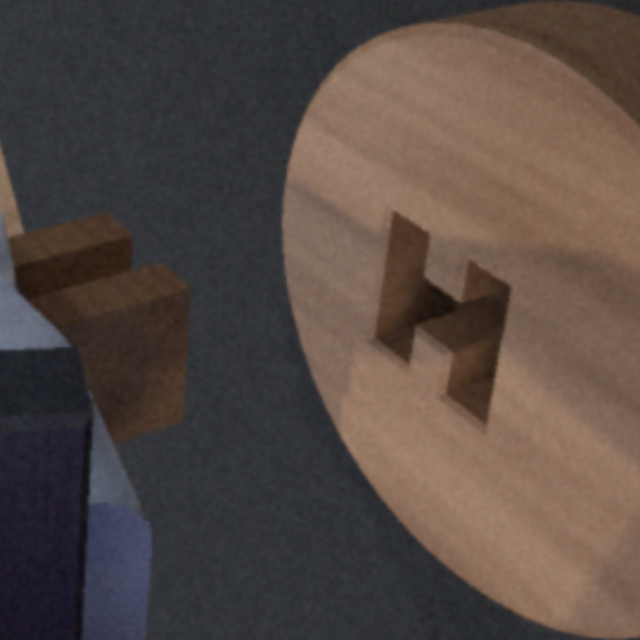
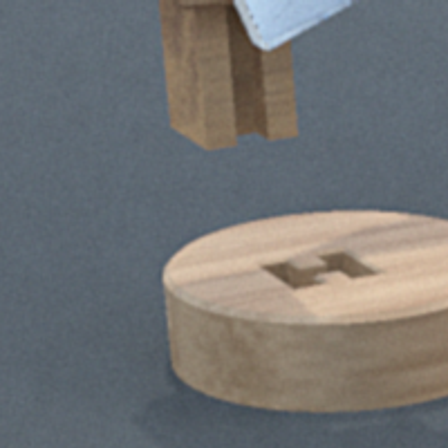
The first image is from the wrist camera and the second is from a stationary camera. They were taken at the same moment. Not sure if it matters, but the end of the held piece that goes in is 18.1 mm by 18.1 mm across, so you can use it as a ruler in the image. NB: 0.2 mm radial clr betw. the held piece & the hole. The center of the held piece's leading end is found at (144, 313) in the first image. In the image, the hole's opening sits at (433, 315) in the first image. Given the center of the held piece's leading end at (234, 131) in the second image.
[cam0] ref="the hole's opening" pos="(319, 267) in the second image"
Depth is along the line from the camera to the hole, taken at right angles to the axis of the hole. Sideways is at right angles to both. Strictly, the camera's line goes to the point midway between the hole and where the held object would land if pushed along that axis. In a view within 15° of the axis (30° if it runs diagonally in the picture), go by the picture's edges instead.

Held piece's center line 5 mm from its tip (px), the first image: (107, 324)
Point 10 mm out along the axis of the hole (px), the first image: (367, 337)
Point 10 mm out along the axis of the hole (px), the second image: (316, 218)
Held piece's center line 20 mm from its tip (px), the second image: (224, 25)
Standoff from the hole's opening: 29.9 mm
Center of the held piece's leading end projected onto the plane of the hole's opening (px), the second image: (246, 282)
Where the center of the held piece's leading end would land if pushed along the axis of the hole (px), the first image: (341, 257)

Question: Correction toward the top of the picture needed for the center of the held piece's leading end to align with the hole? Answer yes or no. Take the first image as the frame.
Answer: No

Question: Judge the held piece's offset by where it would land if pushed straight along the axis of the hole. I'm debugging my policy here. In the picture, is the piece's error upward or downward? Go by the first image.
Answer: Upward

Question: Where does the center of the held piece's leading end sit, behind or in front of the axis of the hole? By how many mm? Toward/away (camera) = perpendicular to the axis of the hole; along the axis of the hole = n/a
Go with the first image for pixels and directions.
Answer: Behind, 12.7 mm

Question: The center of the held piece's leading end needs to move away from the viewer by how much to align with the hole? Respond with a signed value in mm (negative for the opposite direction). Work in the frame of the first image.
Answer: -12.7

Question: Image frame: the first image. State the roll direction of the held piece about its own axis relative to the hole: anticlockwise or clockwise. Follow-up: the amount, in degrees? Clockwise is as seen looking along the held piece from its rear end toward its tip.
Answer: 0°

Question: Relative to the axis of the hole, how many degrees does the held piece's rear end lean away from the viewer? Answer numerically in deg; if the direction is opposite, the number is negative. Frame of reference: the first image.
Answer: 1
